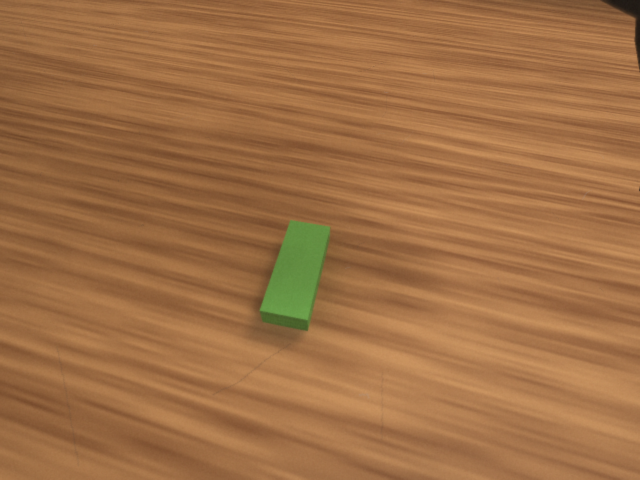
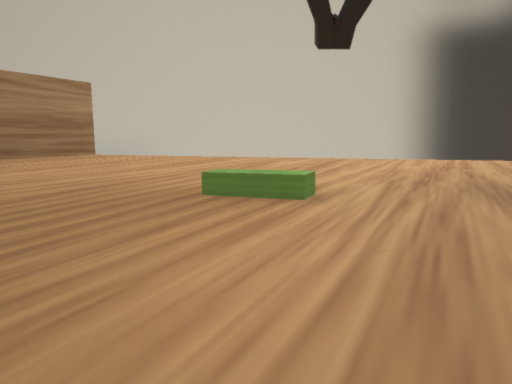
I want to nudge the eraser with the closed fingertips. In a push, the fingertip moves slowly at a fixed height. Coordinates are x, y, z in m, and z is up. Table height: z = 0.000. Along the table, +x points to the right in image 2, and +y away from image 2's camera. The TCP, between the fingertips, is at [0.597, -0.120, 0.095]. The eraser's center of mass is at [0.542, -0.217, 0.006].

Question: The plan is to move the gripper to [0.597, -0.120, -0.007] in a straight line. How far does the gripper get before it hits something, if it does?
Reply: About 0.093 m
